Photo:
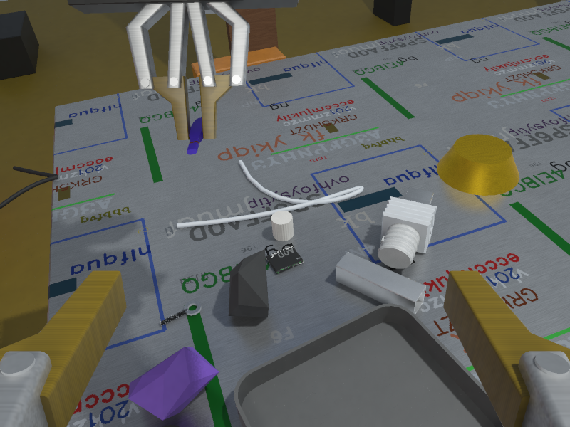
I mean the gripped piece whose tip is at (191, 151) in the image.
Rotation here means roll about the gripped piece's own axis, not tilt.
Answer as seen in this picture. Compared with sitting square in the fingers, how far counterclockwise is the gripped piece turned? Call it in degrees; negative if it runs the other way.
12

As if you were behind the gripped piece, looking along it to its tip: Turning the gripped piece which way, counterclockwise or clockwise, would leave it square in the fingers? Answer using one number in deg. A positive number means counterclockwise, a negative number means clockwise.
12
